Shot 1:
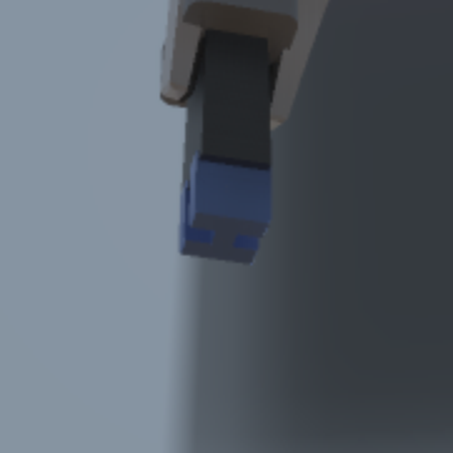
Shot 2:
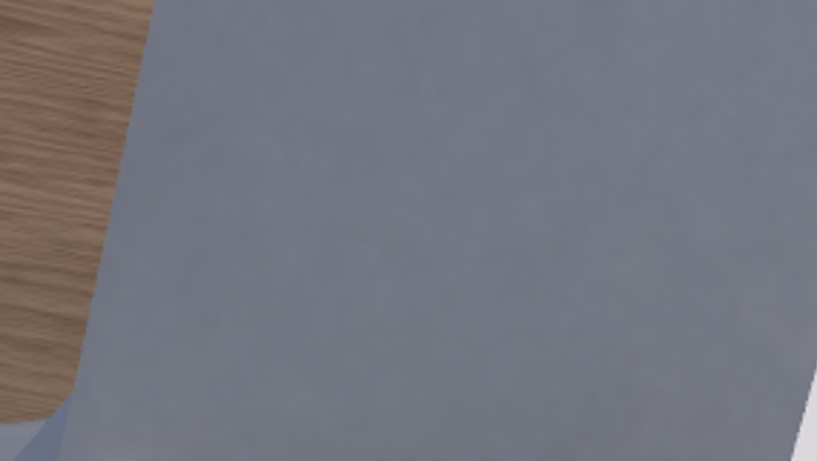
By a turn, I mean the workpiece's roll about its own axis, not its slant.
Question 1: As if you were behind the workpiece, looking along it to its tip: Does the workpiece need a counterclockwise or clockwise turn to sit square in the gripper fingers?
Counterclockwise
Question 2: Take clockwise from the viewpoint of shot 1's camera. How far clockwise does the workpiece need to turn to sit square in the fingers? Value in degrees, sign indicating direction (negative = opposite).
+8.6
